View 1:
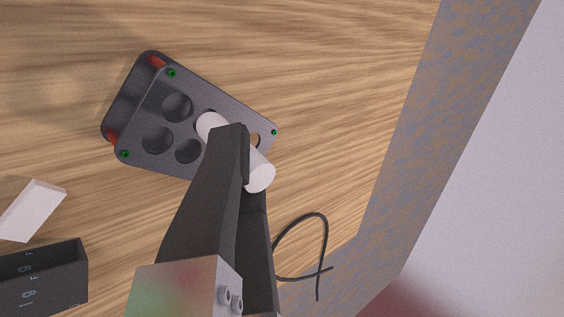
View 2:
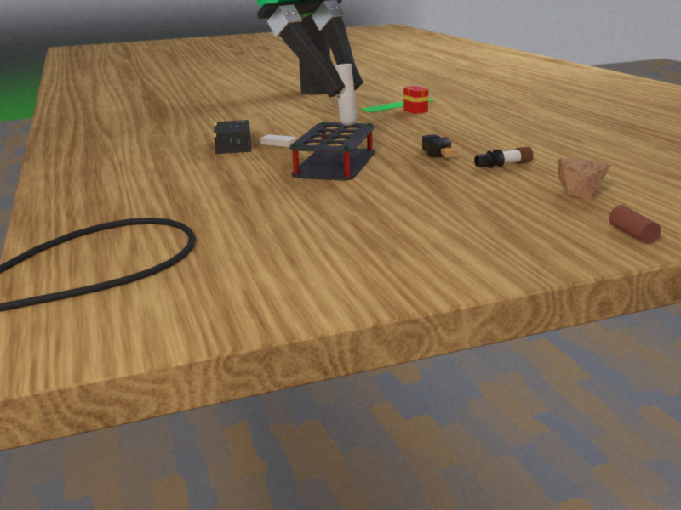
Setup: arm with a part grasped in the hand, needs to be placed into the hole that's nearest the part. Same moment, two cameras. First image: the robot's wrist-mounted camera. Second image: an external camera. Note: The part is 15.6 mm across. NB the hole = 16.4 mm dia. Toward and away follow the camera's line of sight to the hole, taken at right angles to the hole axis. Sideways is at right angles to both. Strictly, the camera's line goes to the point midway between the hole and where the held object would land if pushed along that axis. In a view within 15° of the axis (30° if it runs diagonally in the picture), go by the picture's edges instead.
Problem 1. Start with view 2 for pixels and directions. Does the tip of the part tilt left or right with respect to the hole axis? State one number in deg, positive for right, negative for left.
4.7
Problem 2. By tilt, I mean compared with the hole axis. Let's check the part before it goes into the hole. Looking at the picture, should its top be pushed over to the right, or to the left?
Right
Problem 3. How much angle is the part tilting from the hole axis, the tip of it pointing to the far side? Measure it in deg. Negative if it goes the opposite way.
-1.0
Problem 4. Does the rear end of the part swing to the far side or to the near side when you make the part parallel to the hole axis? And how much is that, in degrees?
Near side, 1.0°
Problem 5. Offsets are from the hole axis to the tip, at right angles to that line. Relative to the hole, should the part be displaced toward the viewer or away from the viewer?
Toward the viewer
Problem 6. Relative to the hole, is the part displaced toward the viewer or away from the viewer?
Away from the viewer
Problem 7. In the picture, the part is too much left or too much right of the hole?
Too much right
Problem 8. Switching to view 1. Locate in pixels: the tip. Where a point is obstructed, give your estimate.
(204, 120)
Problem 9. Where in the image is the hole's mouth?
(206, 122)
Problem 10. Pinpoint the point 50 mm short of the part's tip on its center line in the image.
(255, 173)
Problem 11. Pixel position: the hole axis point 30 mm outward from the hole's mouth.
(235, 146)
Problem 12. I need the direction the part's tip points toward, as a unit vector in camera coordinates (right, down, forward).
[-0.60, -0.54, 0.59]
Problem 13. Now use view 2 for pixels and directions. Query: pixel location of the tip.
(349, 125)
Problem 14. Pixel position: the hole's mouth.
(346, 132)
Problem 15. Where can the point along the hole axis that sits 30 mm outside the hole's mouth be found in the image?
(345, 99)
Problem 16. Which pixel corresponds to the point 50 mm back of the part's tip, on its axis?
(343, 69)
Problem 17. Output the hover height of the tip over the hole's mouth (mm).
5 mm
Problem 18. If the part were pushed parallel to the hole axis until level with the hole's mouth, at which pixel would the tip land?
(349, 131)
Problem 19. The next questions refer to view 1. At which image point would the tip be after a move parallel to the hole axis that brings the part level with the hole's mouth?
(200, 116)
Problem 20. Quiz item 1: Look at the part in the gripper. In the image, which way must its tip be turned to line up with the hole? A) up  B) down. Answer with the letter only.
B
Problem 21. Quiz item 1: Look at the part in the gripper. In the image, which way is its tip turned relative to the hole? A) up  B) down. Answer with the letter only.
A
